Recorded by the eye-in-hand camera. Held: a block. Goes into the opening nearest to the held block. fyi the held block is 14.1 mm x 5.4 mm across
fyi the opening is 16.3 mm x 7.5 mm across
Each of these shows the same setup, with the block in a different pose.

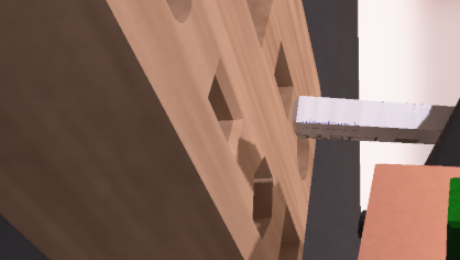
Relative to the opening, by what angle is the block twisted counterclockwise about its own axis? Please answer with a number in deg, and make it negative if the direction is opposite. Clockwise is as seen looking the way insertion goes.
24

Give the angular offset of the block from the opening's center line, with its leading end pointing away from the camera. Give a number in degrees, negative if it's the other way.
-8

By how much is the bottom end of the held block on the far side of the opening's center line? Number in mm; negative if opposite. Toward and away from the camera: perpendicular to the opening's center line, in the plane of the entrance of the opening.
1.0

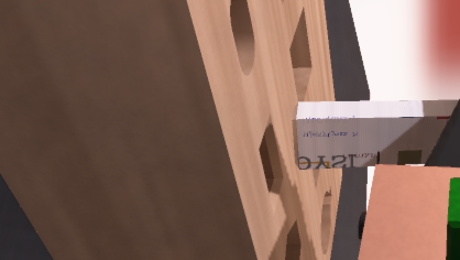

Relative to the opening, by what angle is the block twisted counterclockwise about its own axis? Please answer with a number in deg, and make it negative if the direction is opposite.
0

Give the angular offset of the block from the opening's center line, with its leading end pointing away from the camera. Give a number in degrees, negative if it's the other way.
-6

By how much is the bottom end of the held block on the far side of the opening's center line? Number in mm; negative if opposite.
-3.6

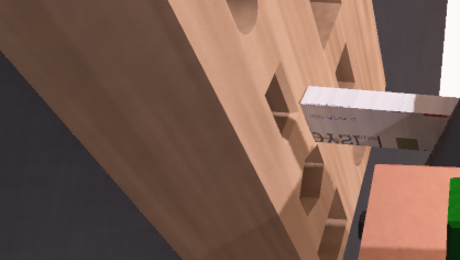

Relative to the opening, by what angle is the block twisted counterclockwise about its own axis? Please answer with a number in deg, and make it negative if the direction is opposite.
-1

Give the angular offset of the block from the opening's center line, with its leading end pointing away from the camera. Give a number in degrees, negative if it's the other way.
4

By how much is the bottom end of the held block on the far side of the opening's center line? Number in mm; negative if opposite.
-0.3

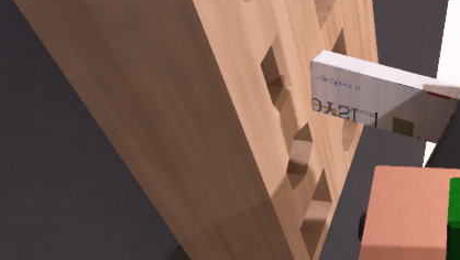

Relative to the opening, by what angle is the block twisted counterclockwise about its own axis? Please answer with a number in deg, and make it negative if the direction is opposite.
-15

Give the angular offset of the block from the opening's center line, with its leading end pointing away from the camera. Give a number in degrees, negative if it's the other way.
6

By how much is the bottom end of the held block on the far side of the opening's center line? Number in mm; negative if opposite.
-2.9

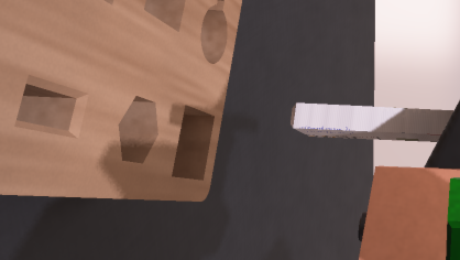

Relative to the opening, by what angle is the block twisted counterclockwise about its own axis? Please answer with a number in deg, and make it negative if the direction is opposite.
0

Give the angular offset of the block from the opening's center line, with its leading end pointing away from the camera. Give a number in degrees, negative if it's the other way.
0

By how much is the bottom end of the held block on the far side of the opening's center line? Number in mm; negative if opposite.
-0.3
